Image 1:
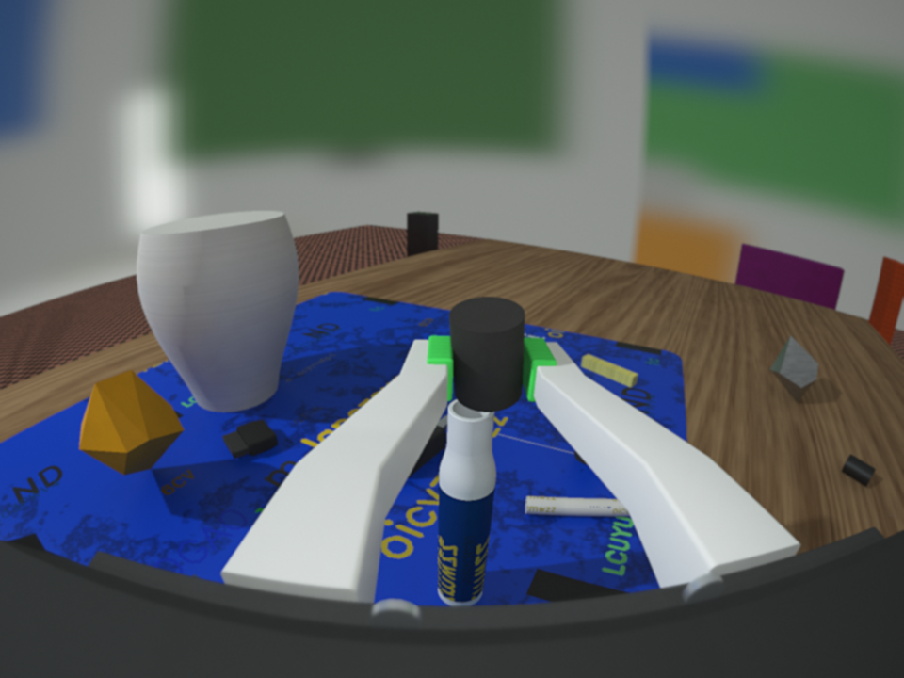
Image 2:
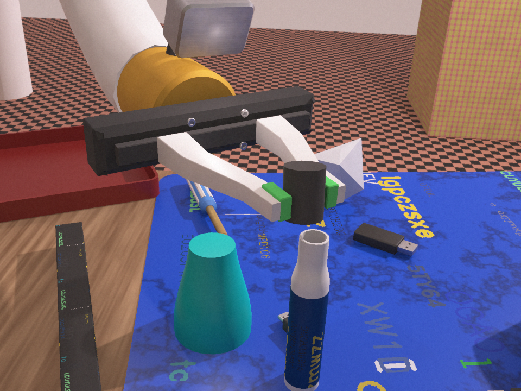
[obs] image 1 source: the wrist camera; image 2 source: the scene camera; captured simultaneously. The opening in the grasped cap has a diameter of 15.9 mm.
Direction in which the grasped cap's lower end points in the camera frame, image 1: [0.06, 0.85, 0.52]
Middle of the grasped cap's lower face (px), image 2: (302, 217)
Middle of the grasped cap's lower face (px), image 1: (488, 390)
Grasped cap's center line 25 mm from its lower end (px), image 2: (304, 166)
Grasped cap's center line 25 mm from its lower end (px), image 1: (487, 314)
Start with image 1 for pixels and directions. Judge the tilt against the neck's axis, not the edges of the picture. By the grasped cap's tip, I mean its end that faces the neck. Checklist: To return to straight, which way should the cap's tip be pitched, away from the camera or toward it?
The tip should be pitched 10° toward the camera.
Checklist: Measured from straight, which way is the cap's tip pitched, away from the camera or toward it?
The tip is pitched 10° away from the camera.
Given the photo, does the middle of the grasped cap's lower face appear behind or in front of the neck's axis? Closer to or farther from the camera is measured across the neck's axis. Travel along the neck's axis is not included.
In front
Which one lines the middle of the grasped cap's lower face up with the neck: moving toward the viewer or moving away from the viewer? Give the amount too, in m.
Away, 0.0045 m
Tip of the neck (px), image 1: (471, 408)
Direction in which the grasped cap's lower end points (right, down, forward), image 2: [-0.02, 0.96, 0.29]
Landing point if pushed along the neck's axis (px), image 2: (301, 234)
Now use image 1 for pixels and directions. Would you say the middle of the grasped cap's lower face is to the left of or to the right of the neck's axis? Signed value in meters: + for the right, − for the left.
0.0046
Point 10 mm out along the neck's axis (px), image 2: (316, 218)
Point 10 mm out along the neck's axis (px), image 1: (473, 379)
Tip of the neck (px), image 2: (314, 236)
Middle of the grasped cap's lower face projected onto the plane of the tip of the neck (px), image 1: (486, 416)
